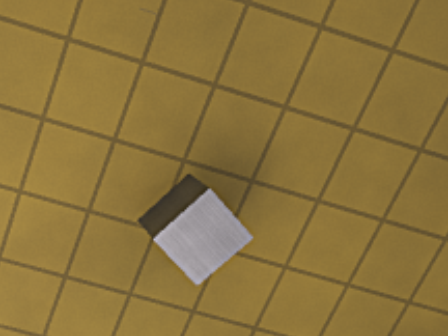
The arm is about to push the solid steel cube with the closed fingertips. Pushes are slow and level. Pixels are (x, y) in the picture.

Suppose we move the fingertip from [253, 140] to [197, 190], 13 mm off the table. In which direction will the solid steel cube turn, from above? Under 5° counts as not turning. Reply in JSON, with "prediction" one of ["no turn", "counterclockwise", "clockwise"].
{"prediction": "counterclockwise"}
